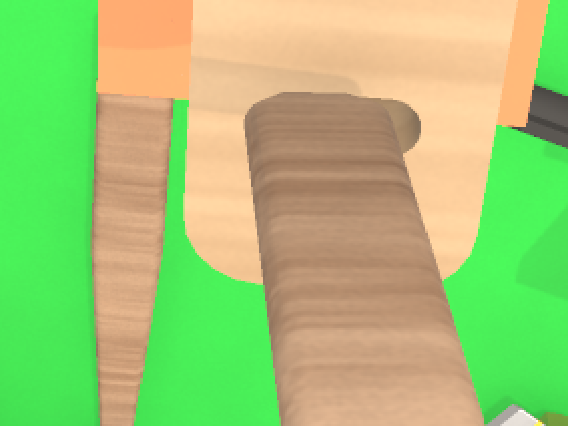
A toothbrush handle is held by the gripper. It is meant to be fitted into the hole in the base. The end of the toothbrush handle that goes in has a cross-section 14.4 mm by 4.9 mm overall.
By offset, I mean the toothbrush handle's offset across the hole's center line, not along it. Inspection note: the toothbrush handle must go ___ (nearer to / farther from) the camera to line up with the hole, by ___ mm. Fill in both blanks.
Farther from, 3.3 mm

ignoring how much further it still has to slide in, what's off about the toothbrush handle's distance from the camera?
it's too close

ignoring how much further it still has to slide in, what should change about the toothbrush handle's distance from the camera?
make it farther

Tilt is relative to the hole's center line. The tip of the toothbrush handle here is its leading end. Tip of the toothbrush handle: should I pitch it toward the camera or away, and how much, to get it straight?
Toward, 6.4°

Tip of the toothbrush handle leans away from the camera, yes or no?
Yes

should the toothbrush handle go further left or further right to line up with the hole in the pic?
further right

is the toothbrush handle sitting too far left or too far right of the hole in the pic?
too far left

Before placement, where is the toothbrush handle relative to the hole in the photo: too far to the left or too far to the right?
It's too far to the left.

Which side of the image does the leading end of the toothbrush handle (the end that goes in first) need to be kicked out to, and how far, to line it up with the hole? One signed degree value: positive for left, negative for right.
-5.3°

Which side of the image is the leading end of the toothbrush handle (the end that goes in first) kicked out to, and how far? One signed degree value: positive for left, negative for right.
5.3°

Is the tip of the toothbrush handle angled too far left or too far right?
Too far left
